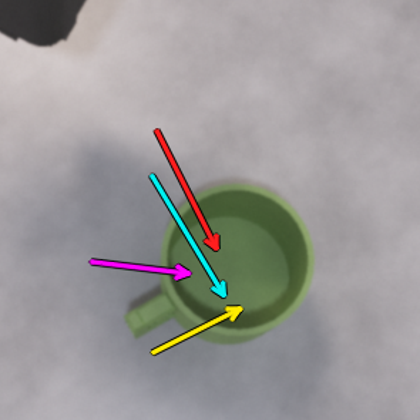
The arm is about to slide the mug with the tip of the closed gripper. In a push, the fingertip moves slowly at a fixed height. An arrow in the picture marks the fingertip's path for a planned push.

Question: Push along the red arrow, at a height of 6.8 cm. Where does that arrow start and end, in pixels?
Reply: From (156, 131) to (216, 248)

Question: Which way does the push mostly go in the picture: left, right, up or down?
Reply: down

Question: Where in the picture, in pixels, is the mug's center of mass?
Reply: (222, 275)

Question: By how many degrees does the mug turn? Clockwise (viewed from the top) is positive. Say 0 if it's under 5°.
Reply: 0
